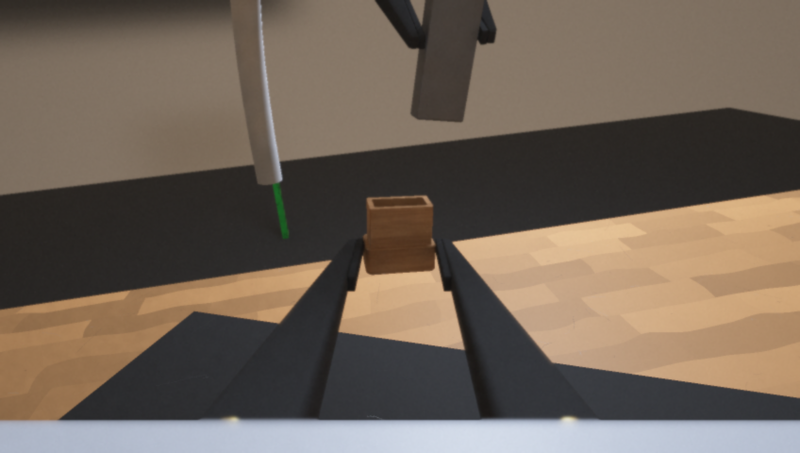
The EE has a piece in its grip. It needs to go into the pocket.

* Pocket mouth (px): (399, 202)
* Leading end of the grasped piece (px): (436, 119)
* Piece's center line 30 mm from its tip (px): (450, 26)
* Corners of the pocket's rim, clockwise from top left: (371, 199), (422, 197), (427, 205), (374, 207)
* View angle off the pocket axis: 71°
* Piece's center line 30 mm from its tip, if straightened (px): (440, 26)
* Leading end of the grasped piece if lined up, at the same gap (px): (400, 124)
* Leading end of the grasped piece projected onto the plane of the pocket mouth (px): (433, 192)
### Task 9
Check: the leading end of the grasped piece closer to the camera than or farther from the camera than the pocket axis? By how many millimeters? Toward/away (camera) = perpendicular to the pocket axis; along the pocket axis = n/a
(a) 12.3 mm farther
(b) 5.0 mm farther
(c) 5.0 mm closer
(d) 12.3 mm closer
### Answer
a
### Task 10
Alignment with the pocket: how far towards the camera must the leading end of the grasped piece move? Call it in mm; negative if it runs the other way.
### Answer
12.3
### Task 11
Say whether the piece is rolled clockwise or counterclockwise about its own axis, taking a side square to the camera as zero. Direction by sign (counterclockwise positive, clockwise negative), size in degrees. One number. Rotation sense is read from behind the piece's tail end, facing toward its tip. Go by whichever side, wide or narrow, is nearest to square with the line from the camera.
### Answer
23
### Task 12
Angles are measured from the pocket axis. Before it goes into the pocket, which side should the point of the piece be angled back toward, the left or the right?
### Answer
It should be angled back toward the right.
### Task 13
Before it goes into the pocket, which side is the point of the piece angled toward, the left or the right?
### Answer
It's angled toward the left.
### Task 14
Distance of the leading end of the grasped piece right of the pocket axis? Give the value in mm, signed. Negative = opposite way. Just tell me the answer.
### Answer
12.1
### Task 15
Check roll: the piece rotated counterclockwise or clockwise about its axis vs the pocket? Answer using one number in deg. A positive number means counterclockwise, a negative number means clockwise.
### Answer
8
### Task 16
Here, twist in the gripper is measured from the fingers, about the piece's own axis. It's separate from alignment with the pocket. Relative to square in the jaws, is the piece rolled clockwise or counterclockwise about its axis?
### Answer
Counterclockwise
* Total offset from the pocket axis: 17.2 mm
